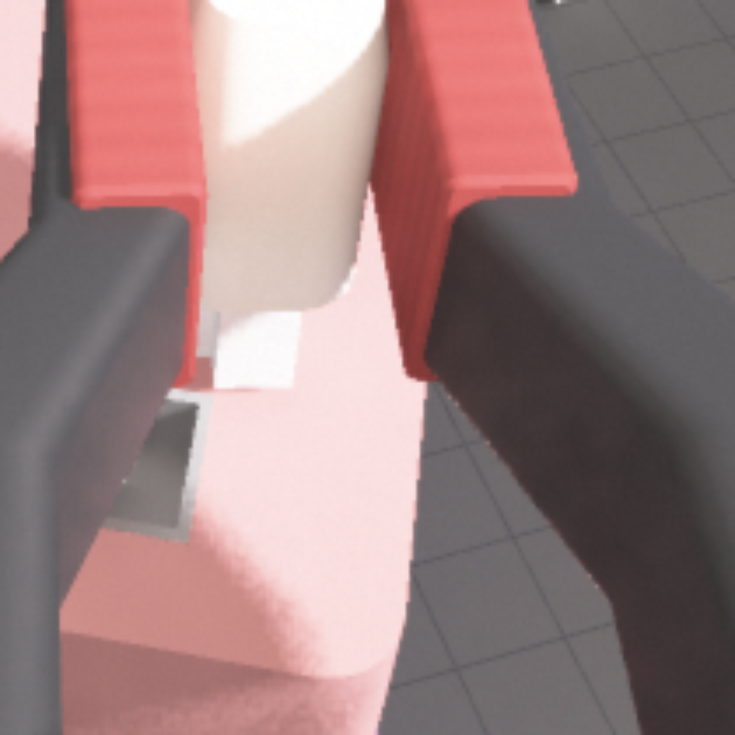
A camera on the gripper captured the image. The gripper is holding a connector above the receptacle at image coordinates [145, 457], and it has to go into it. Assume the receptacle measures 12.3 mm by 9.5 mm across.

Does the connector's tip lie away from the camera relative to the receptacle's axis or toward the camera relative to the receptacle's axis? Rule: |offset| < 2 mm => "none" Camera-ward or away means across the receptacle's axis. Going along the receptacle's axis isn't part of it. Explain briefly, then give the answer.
Leading end at (246, 333), receptacle at (145, 457)
Gap along the axis ≈ 2.0 mm
Pushed straight in, it lands at (245, 346)
Its miss has a component of 119.1 px away from the camera
Scale that way ≈ 9.73 px/mm
Offset = 119.1 / 9.73 = 12.2 mm
Final answer: Away
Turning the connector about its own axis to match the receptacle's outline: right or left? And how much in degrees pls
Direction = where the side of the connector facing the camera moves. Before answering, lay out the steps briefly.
Across its leading end, its midline runs from (196, 334) to (296, 331)
Matched to the receptacle, that would run from (196, 325) to (296, 341)
So it's rolled about 13° right
Final answer: Left, 13 degrees
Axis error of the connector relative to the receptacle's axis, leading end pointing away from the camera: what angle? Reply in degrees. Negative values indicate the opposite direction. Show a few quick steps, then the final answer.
If it were straight, the connector would be seen about 36° from end-on
It's seen about 36° from end-on
Its upper end leans 36 - 36 = 0°
Final answer: 0
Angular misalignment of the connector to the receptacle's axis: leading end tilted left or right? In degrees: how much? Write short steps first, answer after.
Leading end at (246, 333)
30 mm back along its center line: (270, 100)
If it were straight, that would be at (270, 100)
The difference has a component of 0.0 px left
At about 13.22 px/mm, that's 0.0 / 13.22 = 0.0 mm
Its upper end leans asin(0.0 / 30) = 0° that way
Final answer: 0 degrees
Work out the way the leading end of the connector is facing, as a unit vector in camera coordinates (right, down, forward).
[0.01, 0.69, 0.73]
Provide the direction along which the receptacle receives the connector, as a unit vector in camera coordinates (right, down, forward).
[0.01, 0.69, 0.73]
